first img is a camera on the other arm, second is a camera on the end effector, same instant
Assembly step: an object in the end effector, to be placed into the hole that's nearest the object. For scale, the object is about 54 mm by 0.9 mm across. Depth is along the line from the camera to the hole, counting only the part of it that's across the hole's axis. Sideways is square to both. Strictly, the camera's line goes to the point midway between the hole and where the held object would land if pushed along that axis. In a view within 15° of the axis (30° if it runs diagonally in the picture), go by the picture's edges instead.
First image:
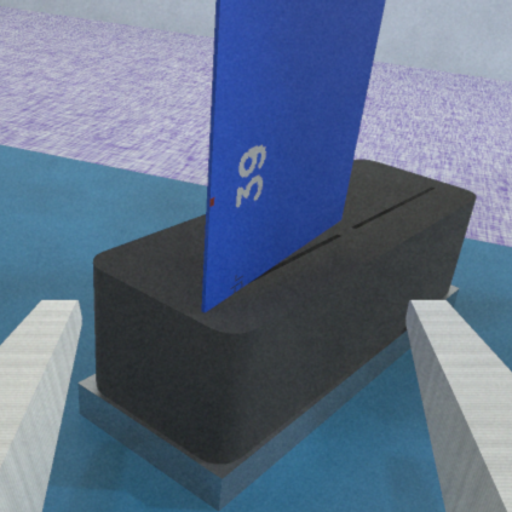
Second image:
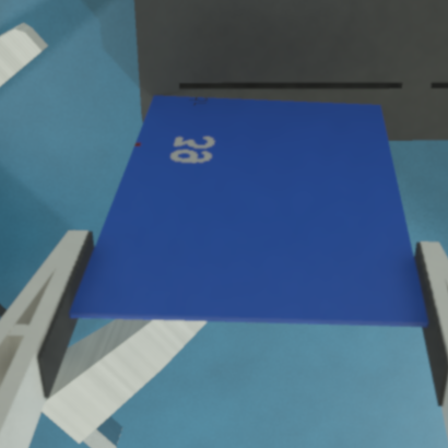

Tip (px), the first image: x=278, y=261
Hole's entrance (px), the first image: x=283, y=263
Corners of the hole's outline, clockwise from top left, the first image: x=211, y=297, x=336, y=234, x=340, y=236, x=217, y=299
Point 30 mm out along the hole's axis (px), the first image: x=299, y=146
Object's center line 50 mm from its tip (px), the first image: x=307, y=48
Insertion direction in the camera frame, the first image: [-0.10, 0.85, 0.52]
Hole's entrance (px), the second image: x=293, y=85
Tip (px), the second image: x=268, y=101
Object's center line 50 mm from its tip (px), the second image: x=260, y=204
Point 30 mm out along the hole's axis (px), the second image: x=312, y=126
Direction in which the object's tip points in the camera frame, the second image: [-0.03, -0.55, 0.83]
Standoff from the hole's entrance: 3.8 mm
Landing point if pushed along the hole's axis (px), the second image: x=266, y=97
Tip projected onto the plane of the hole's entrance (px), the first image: x=276, y=275

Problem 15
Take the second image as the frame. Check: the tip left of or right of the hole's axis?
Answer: Left

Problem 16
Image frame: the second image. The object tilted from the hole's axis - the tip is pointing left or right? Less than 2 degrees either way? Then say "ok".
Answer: Right

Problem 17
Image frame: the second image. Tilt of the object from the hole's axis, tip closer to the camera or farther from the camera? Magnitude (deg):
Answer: Closer, 1.5 degrees

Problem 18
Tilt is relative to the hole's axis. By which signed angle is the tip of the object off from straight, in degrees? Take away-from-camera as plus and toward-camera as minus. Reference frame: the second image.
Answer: -1.5°

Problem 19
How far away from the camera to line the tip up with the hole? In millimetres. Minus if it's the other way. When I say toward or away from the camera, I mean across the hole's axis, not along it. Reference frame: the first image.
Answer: 7.0

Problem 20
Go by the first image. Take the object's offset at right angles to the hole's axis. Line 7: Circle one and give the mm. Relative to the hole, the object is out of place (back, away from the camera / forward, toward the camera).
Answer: Forward, toward the camera, 7.0 mm
